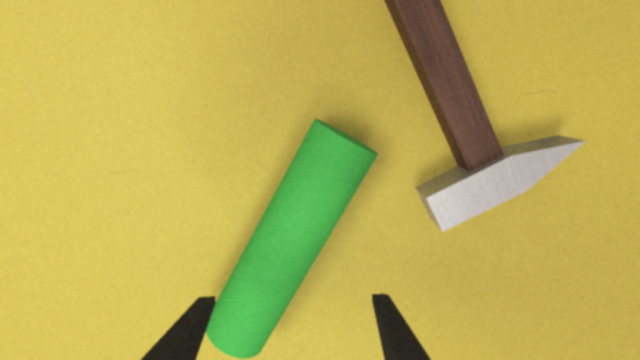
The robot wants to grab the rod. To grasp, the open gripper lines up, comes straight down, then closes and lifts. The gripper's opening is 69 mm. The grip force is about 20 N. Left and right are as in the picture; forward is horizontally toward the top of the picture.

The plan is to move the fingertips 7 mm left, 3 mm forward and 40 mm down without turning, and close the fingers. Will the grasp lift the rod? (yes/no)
no
